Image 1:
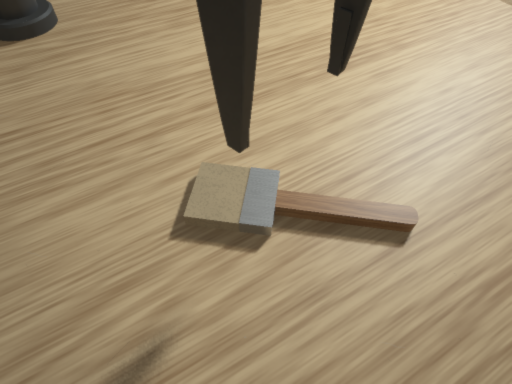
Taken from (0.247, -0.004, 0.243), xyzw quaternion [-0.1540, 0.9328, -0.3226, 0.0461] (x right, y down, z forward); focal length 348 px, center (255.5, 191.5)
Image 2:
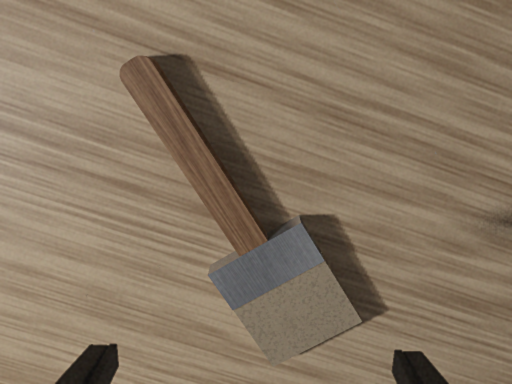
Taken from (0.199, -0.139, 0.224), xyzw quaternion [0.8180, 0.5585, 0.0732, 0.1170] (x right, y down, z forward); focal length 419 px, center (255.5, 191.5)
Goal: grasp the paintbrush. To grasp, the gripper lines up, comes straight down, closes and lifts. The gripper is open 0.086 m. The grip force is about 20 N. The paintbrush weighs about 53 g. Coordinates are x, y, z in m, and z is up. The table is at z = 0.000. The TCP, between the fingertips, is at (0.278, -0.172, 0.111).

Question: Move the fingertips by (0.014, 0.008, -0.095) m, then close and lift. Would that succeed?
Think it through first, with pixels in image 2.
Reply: Open fingertips: (200, 257) and (360, 260)
Their height above the table: 0.016 m
Way in: clear.
Between the pads: nothing. They close 0.003 m short of it.
Answer: No

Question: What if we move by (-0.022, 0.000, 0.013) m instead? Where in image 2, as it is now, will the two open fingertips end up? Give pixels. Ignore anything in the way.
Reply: (68, 320) and (383, 327)

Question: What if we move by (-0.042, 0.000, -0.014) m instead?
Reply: (74, 221) and (341, 226)
